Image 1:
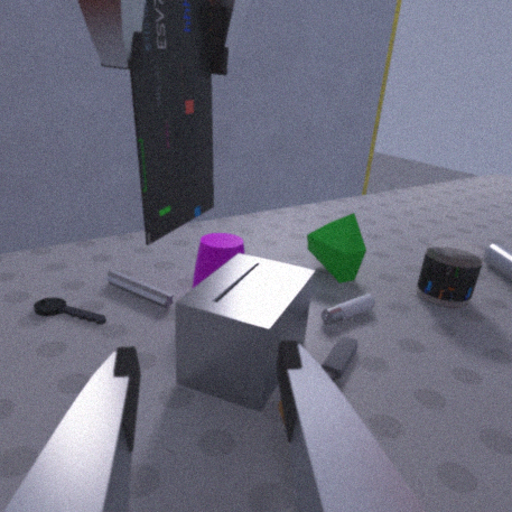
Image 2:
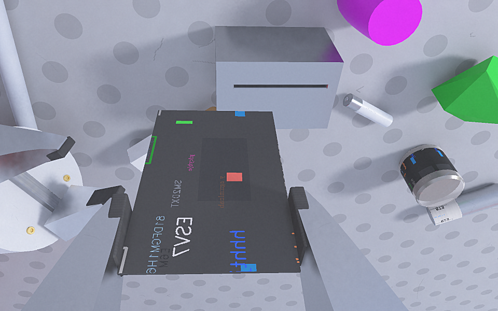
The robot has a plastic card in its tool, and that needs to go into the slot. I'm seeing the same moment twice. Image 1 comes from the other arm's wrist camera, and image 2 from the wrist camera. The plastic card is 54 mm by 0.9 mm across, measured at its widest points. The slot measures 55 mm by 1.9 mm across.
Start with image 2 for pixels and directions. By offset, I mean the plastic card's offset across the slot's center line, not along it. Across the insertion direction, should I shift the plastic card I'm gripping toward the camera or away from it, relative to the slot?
I should shift it away from the camera.

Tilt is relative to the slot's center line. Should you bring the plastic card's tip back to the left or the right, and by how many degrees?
The left, 1.5°

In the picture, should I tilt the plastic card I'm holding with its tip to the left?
Yes

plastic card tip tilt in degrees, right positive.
1.5

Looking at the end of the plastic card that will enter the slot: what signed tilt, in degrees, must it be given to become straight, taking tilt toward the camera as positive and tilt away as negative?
2.3°

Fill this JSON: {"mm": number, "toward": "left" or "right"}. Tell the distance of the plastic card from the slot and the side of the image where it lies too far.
{"mm": 35.7, "toward": "left"}
